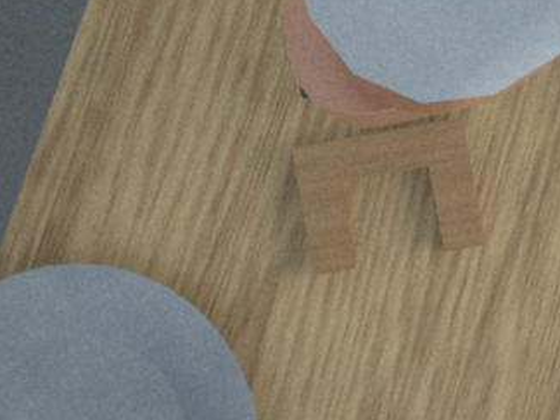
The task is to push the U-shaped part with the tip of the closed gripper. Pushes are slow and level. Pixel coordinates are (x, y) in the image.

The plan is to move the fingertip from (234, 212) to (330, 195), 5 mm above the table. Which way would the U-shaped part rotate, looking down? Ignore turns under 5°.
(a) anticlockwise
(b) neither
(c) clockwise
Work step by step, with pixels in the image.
In the image, it goes mostly right.
The center of mass is at (386, 184).
The push's line passes through the center of mass.
Pushing right, through the center of mass, slides it with almost no turn.
Answer: b
